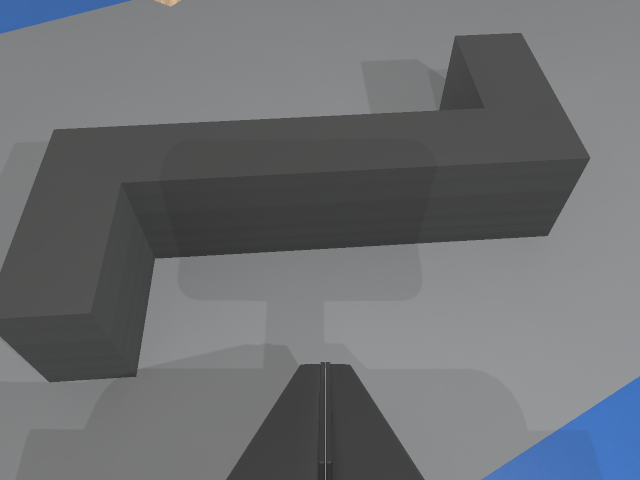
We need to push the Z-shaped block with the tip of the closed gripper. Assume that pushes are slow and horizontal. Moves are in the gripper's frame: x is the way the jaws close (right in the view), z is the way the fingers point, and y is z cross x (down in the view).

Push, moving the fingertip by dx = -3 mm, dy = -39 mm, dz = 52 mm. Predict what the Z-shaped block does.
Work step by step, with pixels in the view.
The push goes from [325, 372] to [315, 169].
In the view, it goes mostly up.
The center of mass is at [314, 185].
The push's line passes through the center of mass.
Pushing up, through the center of mass, slides it with almost no turn.
Answer: It slides along with almost no turn.
